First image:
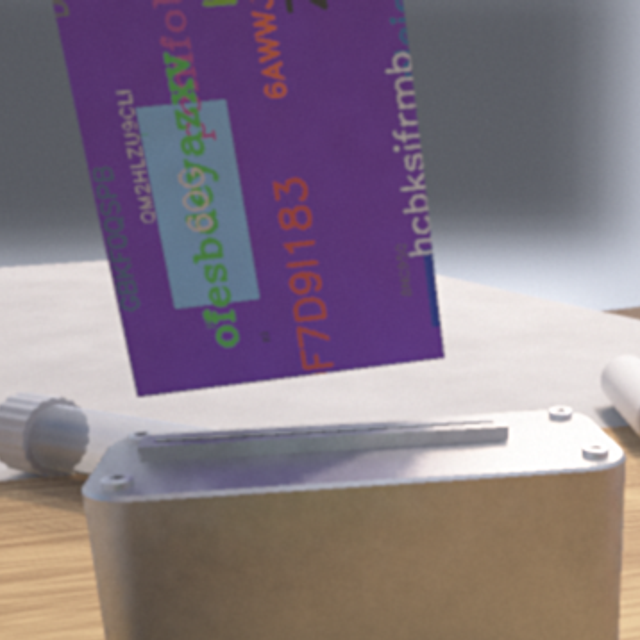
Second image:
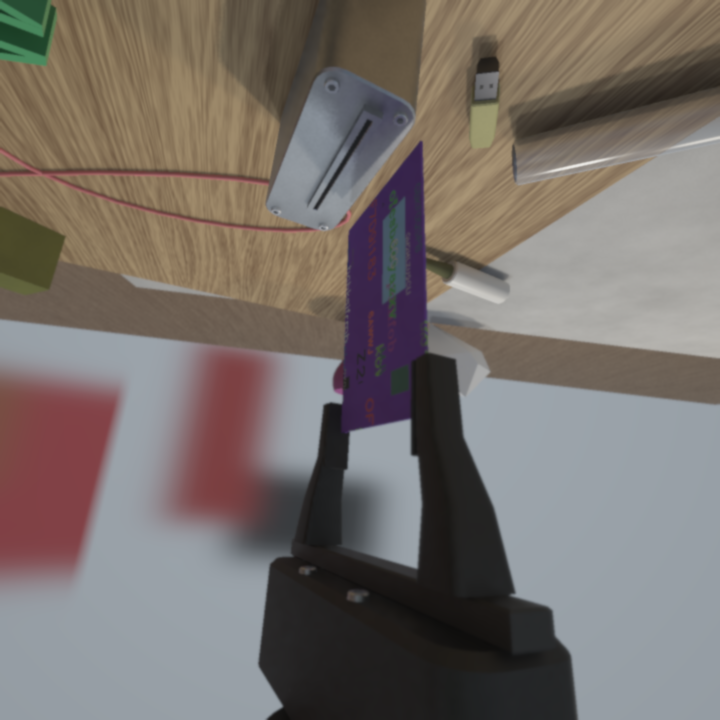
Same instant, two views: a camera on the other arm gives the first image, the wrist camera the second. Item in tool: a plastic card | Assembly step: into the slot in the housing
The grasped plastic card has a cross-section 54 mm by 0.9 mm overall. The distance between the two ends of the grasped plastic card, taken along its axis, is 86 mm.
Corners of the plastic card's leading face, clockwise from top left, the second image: (417,142), (420,144), (351,229), (349,228)
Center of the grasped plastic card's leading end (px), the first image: (294,377)
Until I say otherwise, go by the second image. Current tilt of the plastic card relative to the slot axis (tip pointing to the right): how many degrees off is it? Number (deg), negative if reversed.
-5
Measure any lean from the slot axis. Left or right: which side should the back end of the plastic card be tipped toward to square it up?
Left
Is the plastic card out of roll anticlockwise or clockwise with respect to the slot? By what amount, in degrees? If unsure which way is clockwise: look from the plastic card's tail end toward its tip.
Clockwise, 1 deg
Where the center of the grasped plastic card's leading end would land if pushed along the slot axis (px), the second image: (381,179)
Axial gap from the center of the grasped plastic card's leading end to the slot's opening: 6 mm
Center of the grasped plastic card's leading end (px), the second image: (379,192)
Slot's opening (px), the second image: (337,172)
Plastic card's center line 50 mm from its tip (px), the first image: (244,75)
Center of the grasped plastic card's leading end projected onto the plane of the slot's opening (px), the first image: (296,408)
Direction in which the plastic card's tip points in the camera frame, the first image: [0.10, 0.95, 0.29]
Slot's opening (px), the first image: (328,430)
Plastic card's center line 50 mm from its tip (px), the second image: (378,318)
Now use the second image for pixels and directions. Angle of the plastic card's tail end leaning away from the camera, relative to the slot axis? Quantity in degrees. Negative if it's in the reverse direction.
-4
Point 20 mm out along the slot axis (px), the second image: (331,220)
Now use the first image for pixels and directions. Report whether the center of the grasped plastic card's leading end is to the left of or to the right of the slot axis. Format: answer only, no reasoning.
Left
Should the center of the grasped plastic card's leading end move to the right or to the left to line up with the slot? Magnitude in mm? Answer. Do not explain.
Right, 5 mm
